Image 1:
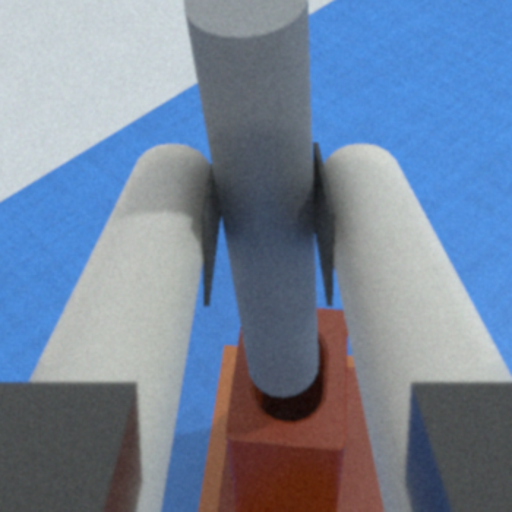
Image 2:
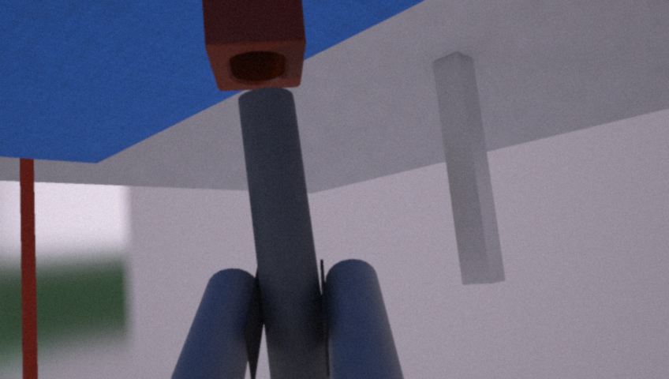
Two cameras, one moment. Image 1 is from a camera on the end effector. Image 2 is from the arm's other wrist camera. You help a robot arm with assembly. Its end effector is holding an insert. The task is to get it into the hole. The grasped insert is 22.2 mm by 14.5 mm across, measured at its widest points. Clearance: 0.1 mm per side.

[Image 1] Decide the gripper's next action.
Tilt the insert's back end 2 deg to the right and 3 deg further from the camera, pivoting on its tip. Turn it 6 deg clockwise, as seen from its back end. Shift the insert 2 mm to the right. Then push it straight in.
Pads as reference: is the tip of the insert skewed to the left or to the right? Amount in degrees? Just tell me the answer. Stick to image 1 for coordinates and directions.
right, 4 deg
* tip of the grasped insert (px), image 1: [282, 344]
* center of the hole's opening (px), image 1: [290, 369]
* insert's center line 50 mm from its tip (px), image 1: [267, 195]
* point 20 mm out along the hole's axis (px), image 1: [290, 319]
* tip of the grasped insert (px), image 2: [267, 103]
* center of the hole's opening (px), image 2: [258, 69]
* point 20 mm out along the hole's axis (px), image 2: [264, 141]
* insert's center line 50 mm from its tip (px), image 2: [291, 290]
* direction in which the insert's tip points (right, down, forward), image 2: [-0.14, -0.97, 0.19]
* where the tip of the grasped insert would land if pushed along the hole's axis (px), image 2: [264, 69]
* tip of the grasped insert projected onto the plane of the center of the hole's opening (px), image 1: [282, 367]
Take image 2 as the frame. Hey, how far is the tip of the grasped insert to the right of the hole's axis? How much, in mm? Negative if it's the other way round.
2
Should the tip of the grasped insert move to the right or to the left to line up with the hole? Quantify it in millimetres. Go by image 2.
left, 2 mm
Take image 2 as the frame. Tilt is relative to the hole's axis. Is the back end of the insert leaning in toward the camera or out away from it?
toward
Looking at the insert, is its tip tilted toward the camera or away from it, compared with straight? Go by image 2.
away
